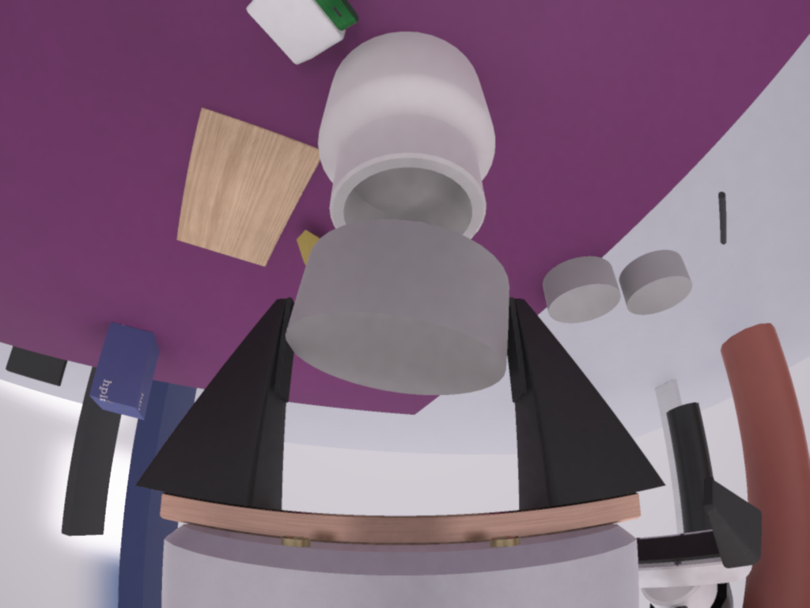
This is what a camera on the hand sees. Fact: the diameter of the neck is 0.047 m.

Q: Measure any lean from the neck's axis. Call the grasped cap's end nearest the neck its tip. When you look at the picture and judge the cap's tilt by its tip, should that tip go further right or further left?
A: The tip should go further left.
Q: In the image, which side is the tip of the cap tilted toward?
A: Right
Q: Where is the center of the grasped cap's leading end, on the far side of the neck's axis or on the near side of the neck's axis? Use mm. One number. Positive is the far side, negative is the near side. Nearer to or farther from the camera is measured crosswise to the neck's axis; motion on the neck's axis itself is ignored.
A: -1.7
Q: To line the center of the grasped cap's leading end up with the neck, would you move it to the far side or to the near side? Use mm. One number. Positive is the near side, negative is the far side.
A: -1.7
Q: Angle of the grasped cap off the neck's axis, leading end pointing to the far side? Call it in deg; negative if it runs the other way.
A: -3
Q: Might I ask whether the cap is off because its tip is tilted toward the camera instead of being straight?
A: Yes
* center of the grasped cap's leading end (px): [407, 283]
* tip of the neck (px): [408, 216]
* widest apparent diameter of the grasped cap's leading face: 201 px
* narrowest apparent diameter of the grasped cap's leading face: 105 px
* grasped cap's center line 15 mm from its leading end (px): [398, 336]
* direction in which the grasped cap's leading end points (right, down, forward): [0.15, -0.87, 0.47]
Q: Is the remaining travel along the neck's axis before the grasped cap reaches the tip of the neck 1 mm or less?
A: no
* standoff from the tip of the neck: 25.2 mm
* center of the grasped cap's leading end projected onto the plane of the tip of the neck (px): [406, 212]
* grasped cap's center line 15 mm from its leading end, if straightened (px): [407, 335]
